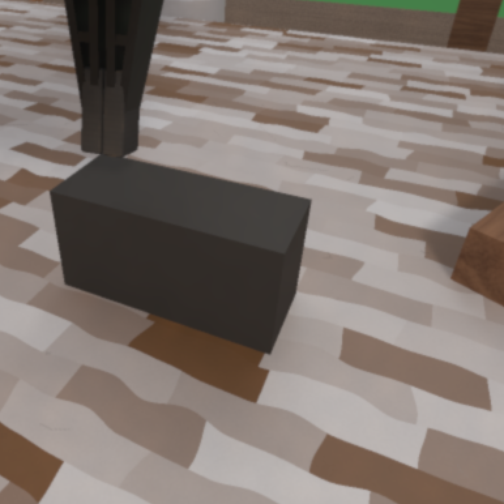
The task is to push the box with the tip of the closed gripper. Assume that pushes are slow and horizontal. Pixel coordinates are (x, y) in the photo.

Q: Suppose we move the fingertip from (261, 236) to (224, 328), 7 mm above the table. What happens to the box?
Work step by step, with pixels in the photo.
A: In the photo, it goes mostly down.
The center of mass is at (179, 245). Projected to the push's height, it's at (179, 274).
The push's line passes right of the center of mass.
Pushing down, right of the center of mass, turns it clockwise.
Answer: It slides, and turns clockwise by about 45° (seen from above).
